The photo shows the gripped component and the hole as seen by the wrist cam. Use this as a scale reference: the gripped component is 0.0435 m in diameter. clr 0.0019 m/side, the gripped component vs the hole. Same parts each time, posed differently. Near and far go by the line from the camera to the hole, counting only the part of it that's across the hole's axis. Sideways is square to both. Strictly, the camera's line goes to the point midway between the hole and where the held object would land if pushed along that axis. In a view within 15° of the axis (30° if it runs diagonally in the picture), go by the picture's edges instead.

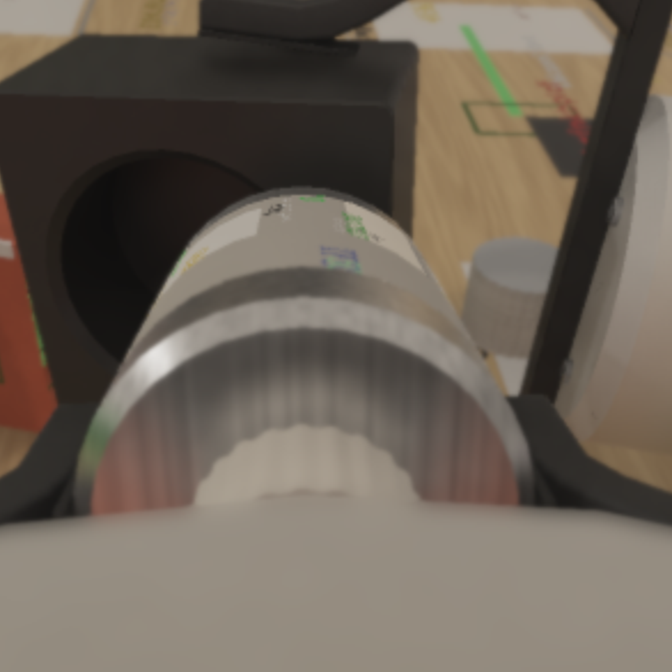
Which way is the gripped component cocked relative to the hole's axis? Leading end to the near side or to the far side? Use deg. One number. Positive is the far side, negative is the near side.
17.1
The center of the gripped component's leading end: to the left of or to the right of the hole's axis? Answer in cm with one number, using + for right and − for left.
2.02
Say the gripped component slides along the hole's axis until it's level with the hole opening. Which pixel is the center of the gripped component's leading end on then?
(318, 285)

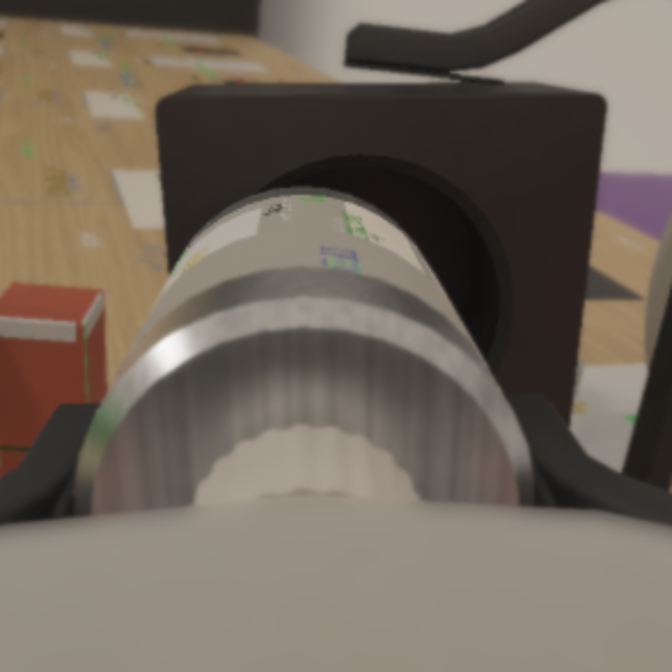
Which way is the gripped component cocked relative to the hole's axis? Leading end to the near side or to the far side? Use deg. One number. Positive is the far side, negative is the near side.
0.0
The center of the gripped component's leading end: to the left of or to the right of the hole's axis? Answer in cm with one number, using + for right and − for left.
-0.91
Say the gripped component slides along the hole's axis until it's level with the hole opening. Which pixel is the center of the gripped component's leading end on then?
(302, 318)

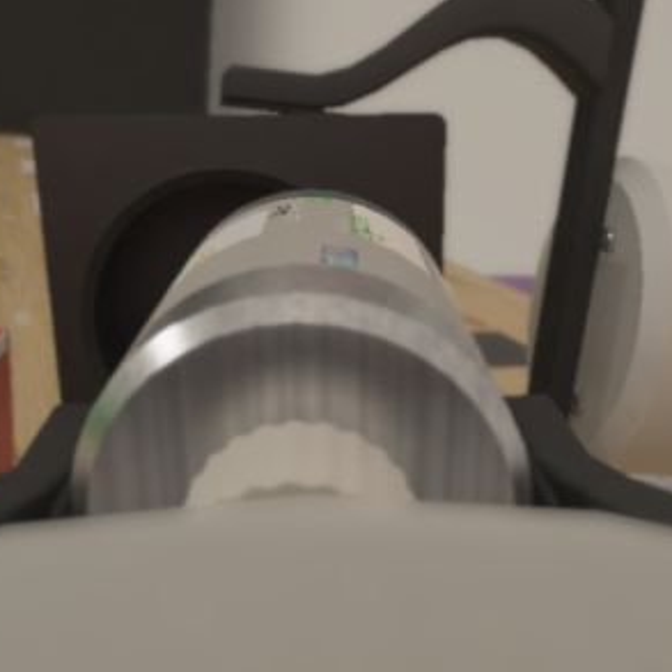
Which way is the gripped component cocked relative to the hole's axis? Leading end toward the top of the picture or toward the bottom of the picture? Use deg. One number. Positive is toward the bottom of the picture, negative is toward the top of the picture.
-6.2
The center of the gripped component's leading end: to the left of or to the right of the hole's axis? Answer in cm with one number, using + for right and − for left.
1.35
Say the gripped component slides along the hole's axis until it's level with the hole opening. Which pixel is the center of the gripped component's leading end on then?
(307, 313)

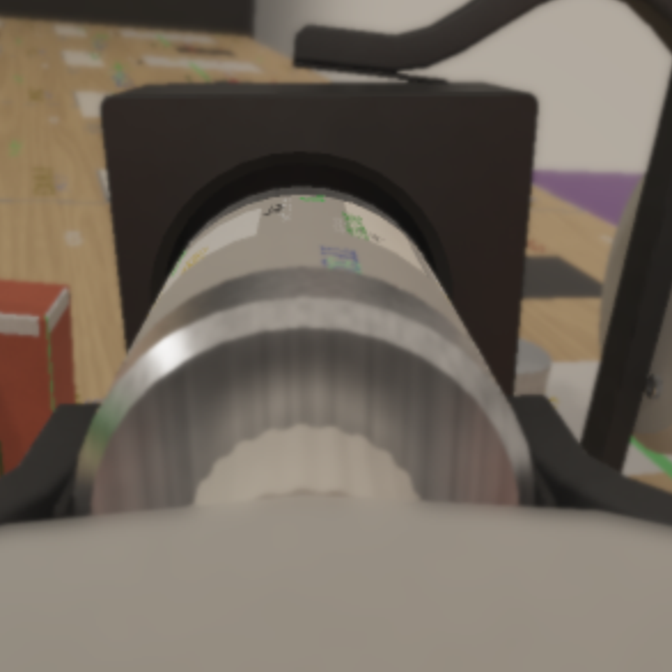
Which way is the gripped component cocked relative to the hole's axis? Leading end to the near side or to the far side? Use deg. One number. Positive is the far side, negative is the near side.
0.0
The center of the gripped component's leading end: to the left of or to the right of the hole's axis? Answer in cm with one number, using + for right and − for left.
0.00
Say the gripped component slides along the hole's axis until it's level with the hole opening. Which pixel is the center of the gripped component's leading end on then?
(302, 310)

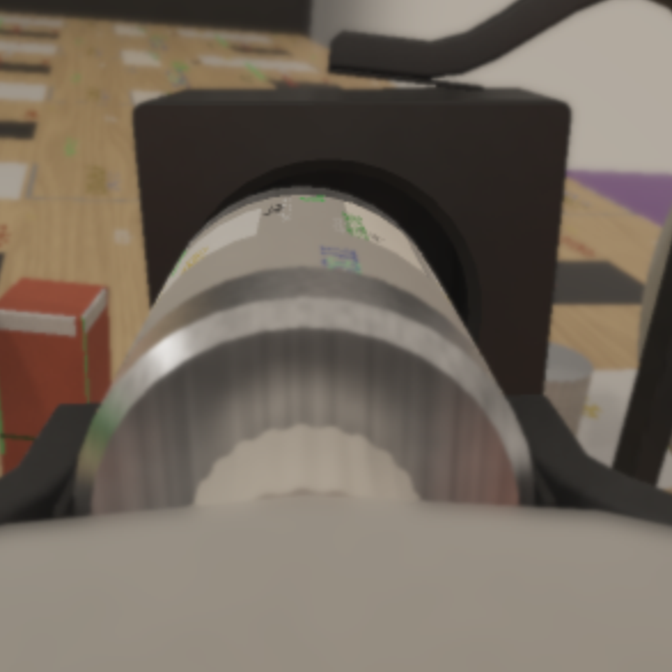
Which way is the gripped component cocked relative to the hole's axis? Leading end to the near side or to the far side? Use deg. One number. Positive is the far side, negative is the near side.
0.6
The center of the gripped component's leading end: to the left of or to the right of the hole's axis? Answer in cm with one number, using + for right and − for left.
-0.42
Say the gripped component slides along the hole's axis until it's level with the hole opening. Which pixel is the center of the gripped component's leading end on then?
(305, 311)
